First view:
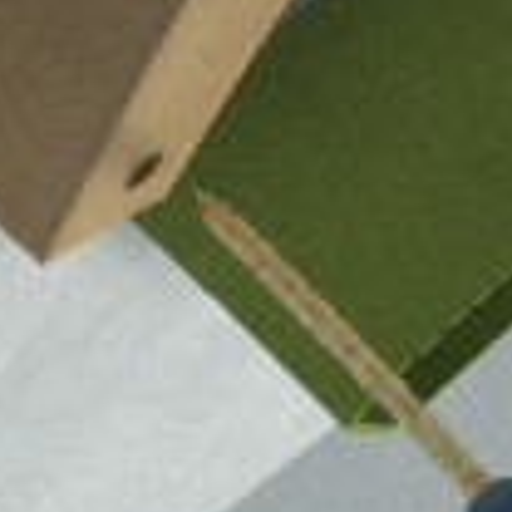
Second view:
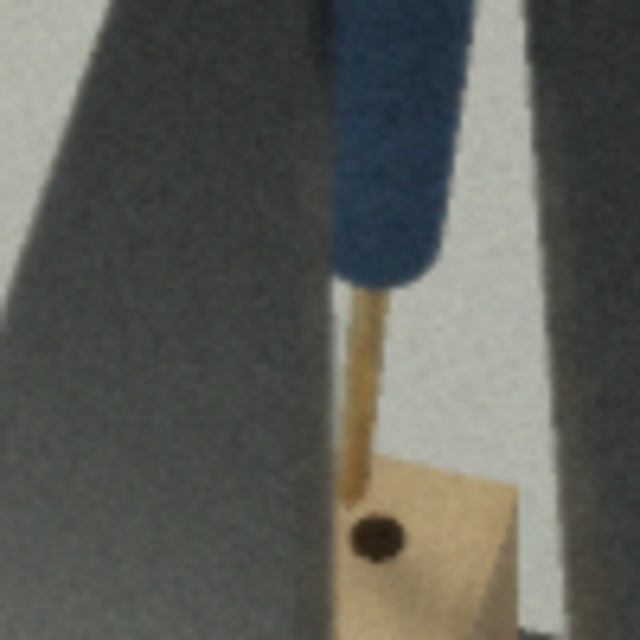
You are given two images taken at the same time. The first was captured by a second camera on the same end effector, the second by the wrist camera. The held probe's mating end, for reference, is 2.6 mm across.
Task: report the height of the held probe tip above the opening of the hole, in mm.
4.0
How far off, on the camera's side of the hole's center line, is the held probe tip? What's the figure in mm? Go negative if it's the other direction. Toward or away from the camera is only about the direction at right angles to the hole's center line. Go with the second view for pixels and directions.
-0.4
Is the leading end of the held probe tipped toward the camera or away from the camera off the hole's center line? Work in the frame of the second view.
away
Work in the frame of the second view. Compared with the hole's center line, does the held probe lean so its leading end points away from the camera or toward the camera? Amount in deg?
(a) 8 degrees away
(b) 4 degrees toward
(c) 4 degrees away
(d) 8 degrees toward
a
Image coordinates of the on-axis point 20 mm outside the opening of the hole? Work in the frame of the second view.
[364, 386]
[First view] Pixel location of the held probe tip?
[192, 190]
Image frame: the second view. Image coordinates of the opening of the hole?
[377, 537]
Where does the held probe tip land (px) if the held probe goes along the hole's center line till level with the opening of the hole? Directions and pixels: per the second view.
[352, 535]
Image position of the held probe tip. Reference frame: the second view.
[349, 508]
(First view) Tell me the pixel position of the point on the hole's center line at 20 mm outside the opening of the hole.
[308, 328]
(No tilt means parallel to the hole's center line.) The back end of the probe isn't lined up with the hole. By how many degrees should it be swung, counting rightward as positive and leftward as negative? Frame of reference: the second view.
-5°
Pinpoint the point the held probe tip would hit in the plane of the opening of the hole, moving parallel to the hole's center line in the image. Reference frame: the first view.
[160, 160]
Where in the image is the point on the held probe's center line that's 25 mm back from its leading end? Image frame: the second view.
[365, 347]
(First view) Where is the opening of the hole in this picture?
[144, 171]
